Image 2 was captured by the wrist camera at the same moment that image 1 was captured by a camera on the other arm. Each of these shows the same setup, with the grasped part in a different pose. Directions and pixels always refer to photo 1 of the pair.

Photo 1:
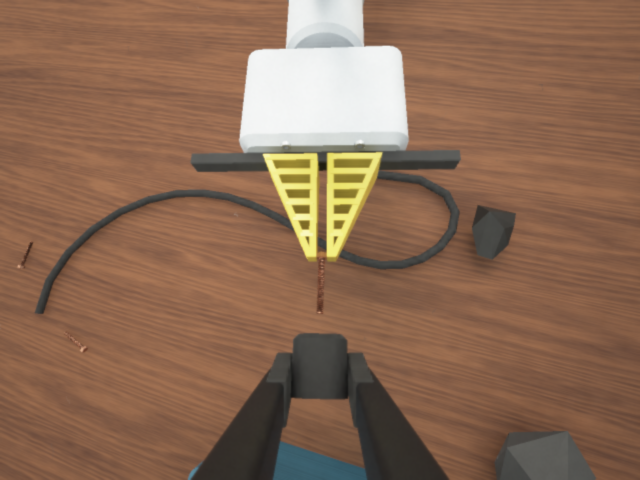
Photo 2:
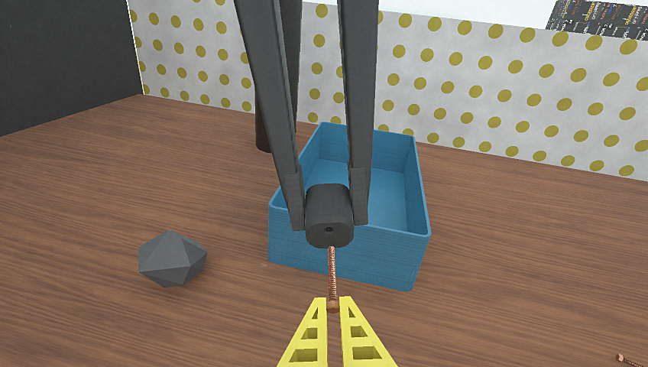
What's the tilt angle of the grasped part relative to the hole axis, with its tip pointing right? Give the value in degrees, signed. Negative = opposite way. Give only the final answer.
-1

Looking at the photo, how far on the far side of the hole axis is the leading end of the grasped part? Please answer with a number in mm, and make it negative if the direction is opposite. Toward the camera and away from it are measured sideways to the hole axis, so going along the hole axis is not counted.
+1.1

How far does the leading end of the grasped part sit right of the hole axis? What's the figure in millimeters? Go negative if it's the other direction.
-0.6

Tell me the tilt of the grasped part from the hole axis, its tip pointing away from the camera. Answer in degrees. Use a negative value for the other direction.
-2

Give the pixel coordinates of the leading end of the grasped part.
x=319, y=313

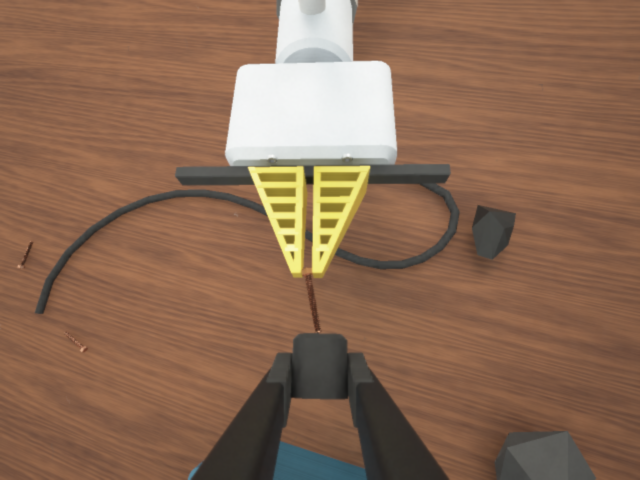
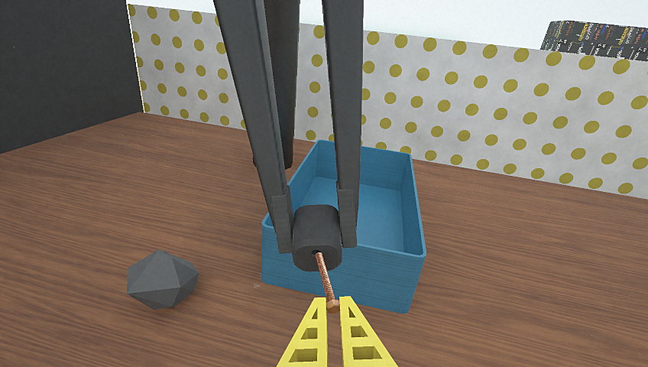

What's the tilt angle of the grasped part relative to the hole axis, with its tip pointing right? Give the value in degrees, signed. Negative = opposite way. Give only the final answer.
+12

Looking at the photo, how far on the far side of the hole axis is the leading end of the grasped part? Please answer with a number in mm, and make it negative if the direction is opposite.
-0.1

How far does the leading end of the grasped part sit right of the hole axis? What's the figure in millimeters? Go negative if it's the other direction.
-1.2

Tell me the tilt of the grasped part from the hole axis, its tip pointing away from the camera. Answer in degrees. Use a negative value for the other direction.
+3

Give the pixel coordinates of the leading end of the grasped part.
x=318, y=332

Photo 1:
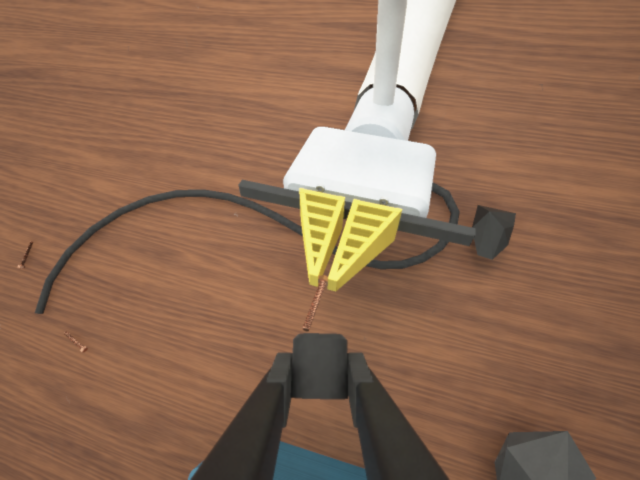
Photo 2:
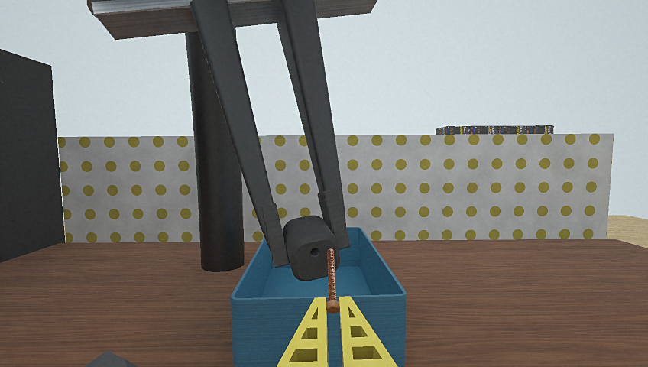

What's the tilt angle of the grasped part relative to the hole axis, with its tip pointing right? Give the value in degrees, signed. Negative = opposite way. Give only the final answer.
-17

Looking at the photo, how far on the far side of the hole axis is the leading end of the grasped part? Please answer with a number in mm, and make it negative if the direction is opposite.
+0.3

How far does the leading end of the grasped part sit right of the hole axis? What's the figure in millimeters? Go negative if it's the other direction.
-6.2

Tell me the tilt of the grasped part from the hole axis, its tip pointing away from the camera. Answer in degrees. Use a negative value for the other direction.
-20

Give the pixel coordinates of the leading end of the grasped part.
x=305, y=329

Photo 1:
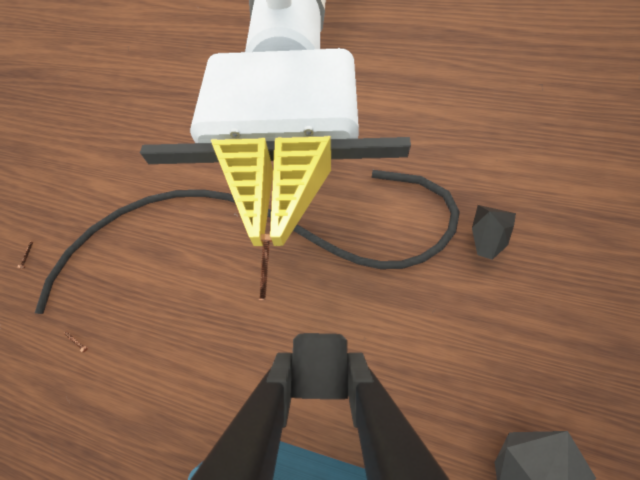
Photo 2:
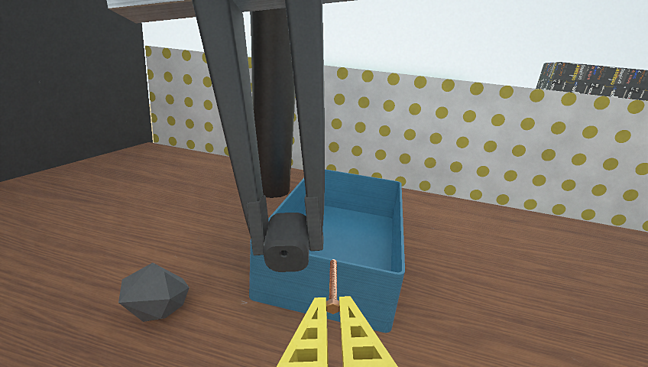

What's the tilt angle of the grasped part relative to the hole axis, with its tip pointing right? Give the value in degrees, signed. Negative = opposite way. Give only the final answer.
0

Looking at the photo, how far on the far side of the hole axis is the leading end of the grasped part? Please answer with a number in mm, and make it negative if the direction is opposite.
-3.4

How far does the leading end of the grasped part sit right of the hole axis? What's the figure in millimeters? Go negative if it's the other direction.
-23.9

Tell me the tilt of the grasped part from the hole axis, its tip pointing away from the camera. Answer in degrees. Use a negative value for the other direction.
+9

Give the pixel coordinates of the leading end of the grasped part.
x=262, y=299

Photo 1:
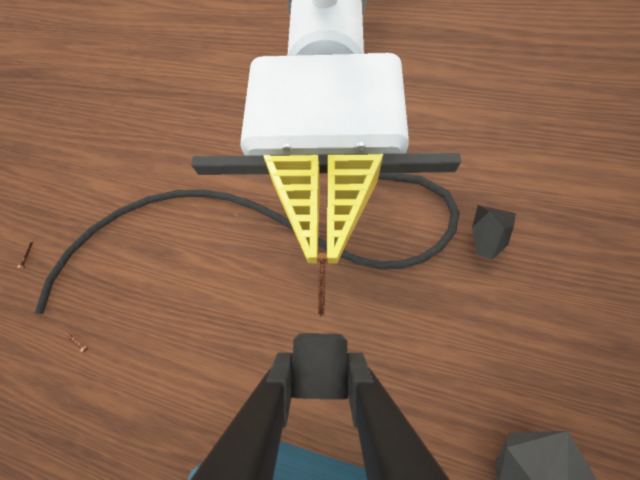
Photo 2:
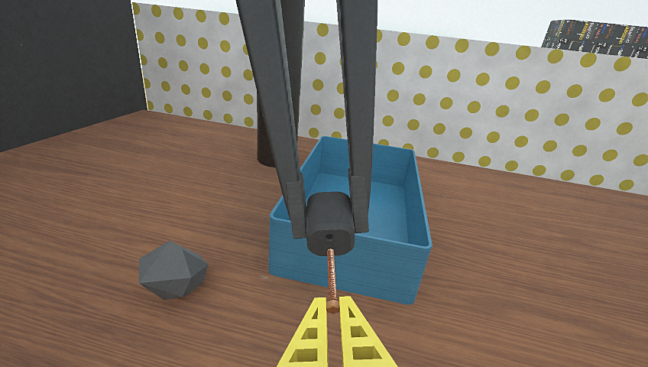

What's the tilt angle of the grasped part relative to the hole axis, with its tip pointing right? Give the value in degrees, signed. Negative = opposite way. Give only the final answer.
0

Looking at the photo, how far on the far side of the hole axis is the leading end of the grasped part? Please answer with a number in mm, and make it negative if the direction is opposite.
0.0

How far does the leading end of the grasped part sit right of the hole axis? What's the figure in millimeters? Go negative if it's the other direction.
0.0

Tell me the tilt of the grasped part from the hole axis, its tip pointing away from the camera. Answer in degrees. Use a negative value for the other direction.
0

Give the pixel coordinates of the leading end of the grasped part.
x=321, y=316
